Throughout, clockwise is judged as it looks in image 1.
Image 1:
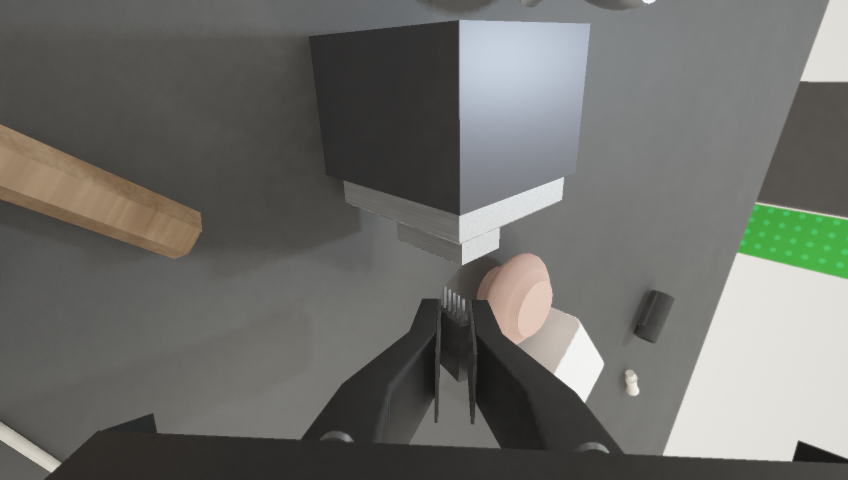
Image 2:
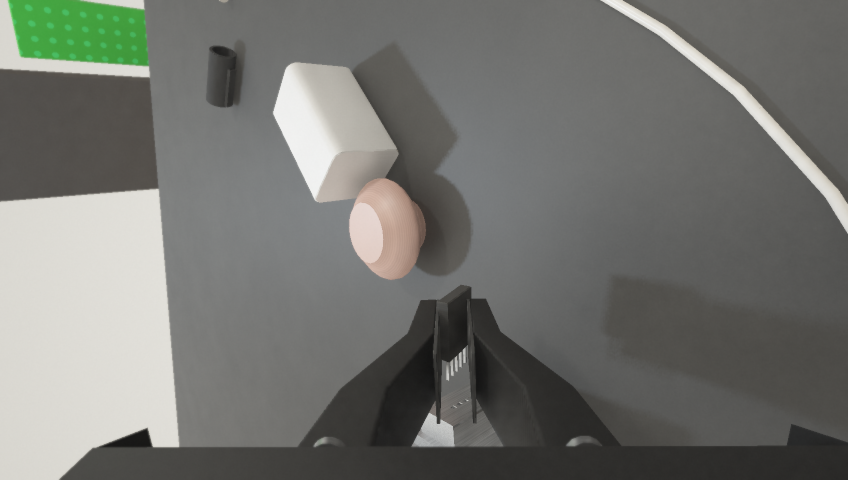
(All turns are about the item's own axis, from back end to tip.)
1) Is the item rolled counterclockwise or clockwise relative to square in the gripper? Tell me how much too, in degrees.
30° counterclockwise

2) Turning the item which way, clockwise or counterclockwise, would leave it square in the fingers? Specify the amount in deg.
30° clockwise

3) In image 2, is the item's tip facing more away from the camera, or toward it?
Away
